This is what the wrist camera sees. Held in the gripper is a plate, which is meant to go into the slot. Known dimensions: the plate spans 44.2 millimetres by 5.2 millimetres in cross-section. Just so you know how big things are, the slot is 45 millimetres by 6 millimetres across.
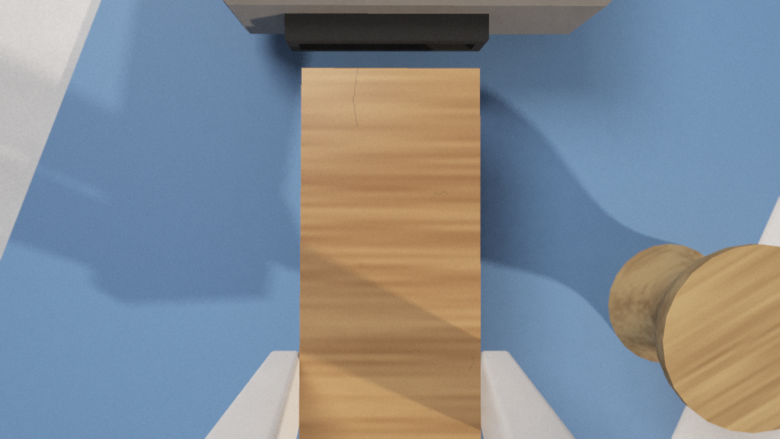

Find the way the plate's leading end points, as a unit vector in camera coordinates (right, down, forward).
[0.00, -1.00, 0.03]

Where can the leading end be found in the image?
[390, 70]

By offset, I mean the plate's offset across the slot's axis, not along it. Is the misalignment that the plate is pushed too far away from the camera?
No

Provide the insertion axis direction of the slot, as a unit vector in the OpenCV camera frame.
[-0.01, -1.00, -0.06]

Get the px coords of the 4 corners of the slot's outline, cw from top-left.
[297, 43], [475, 44], [471, 49], [300, 49]

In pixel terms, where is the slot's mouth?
[386, 46]

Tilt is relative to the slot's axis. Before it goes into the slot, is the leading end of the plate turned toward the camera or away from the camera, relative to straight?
away

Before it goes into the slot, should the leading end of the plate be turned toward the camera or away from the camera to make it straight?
toward

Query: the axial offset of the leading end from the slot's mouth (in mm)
6.8 mm

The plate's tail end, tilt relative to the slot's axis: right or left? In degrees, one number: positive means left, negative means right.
1

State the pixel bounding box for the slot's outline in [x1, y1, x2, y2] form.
[297, 43, 475, 49]

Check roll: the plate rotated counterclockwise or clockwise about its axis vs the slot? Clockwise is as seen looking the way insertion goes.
Counterclockwise

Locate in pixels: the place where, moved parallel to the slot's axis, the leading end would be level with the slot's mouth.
[390, 43]
